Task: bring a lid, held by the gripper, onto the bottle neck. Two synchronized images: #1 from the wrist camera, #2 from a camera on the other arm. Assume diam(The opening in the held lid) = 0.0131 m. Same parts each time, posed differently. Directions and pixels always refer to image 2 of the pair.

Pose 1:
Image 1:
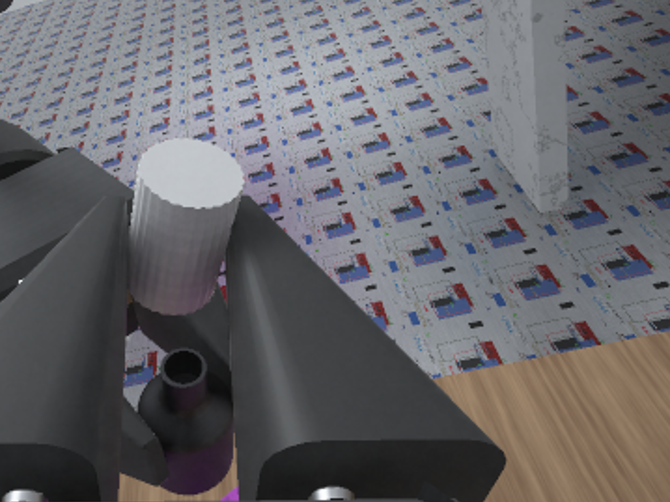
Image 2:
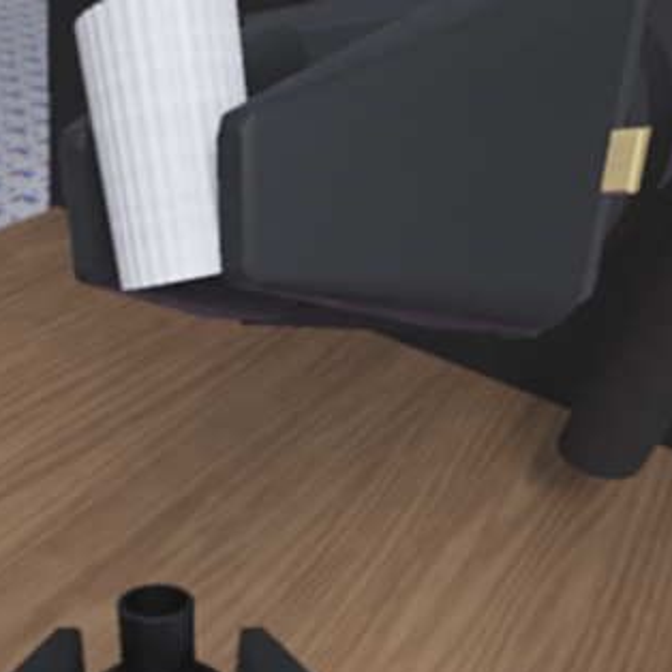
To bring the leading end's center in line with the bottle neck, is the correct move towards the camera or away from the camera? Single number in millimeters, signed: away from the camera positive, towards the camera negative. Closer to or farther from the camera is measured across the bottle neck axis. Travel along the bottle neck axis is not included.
-6.5
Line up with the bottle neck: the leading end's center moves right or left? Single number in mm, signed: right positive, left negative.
-6.3
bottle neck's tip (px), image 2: (155, 600)

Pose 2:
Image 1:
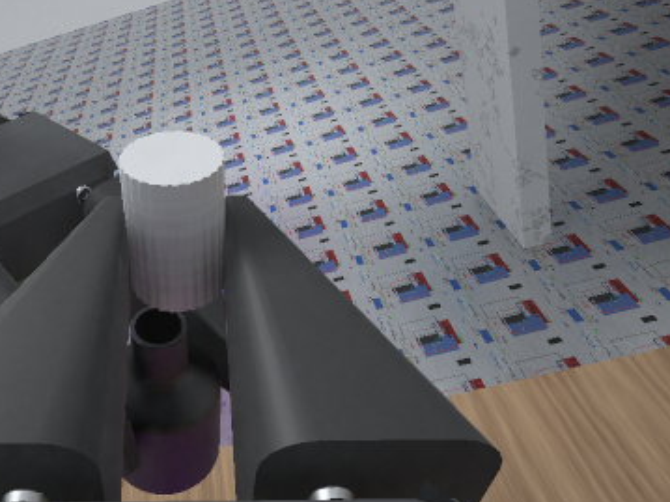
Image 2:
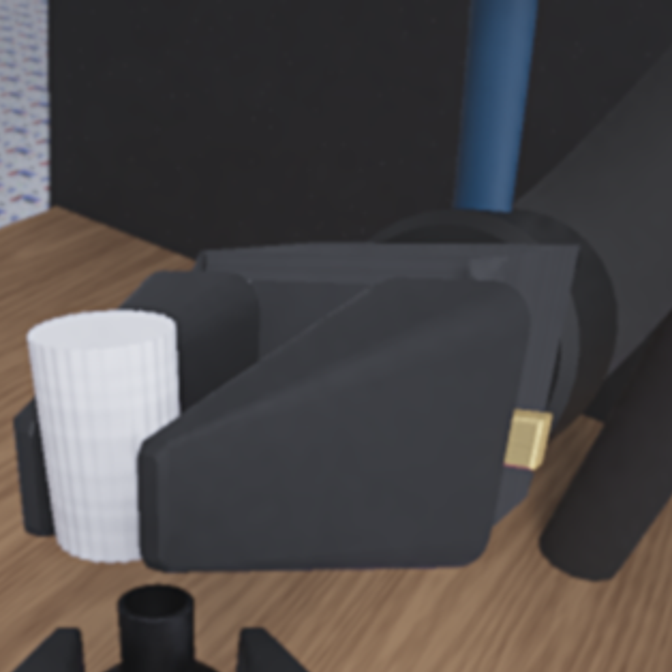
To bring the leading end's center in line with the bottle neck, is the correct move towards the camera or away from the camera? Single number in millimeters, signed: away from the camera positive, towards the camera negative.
-1.3
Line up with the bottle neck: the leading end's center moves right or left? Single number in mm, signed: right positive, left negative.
4.8
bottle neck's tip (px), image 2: (155, 600)

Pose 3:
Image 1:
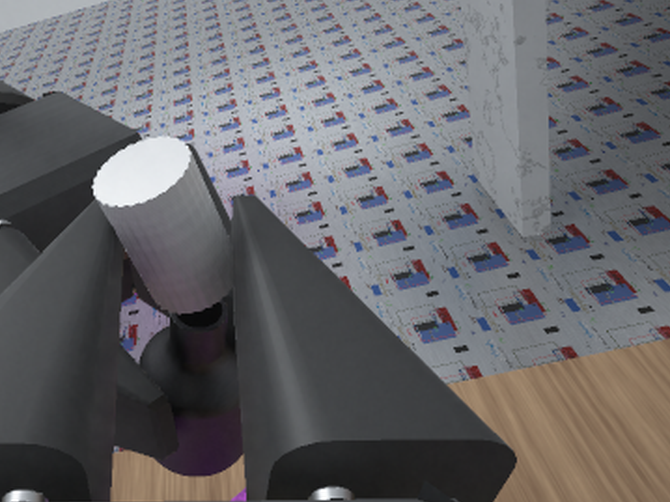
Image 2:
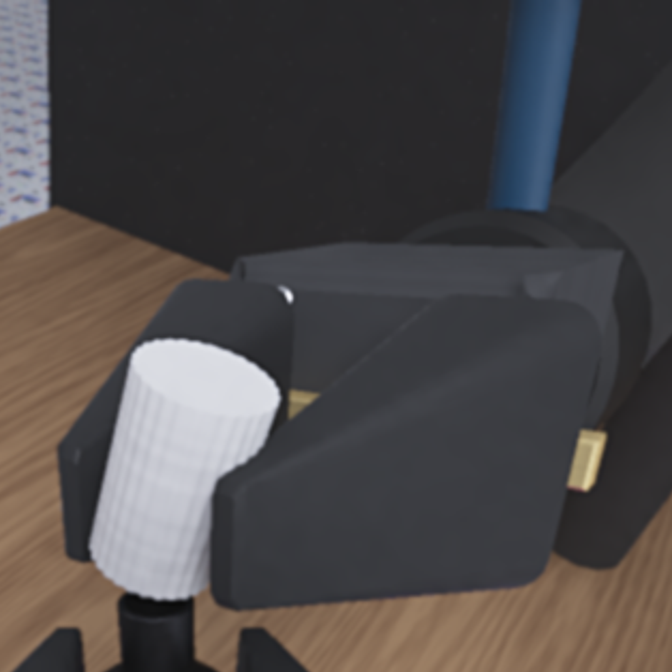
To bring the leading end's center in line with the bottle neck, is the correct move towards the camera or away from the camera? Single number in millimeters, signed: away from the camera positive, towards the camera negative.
1.5
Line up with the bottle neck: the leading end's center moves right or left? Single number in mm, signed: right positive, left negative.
0.1
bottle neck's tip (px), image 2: (155, 600)

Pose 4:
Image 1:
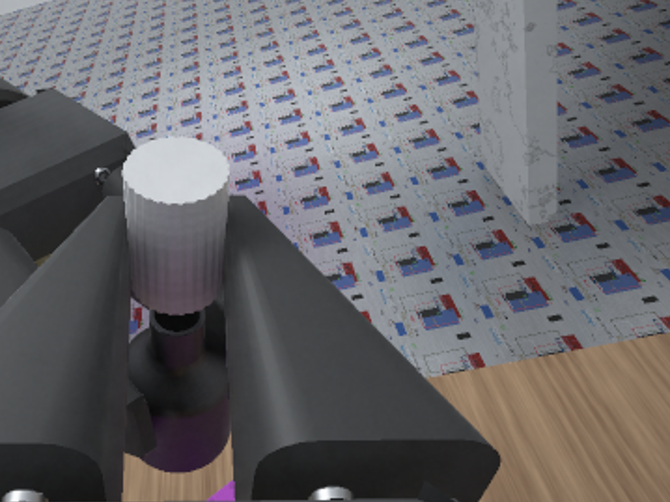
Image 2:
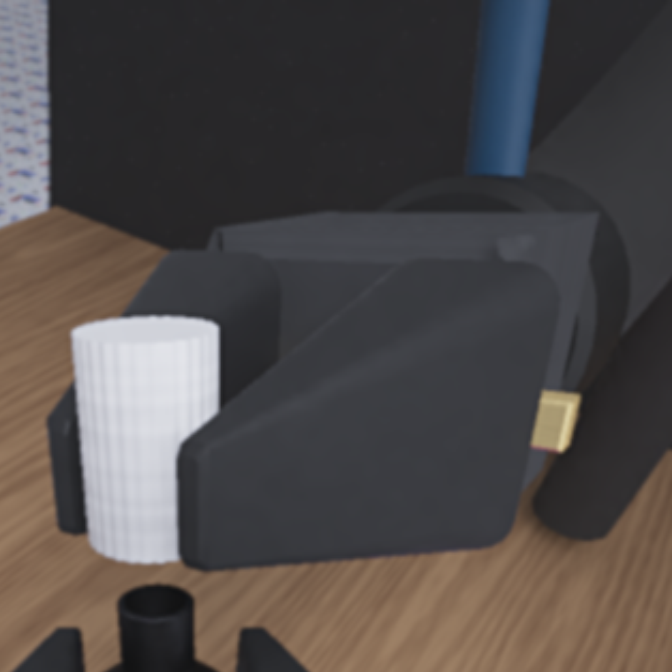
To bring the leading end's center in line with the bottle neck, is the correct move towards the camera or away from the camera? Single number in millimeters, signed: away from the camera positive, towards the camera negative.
0.0
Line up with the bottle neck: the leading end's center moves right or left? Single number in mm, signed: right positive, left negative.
0.0
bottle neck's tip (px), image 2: (155, 600)

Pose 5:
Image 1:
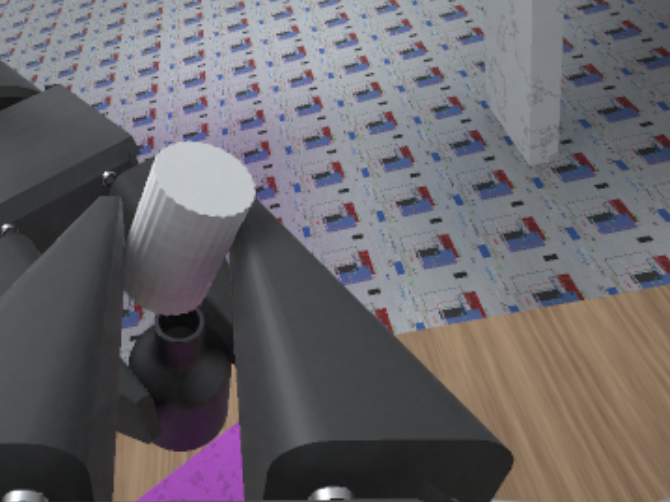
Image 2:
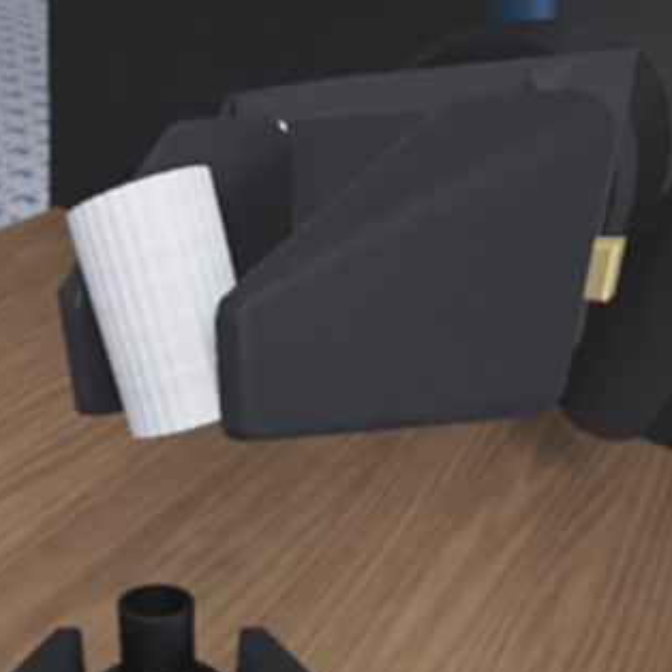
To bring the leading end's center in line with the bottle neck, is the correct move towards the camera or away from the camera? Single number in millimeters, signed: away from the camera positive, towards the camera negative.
-4.1
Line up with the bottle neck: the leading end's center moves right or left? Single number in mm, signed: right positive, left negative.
-6.7
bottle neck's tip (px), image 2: (155, 600)
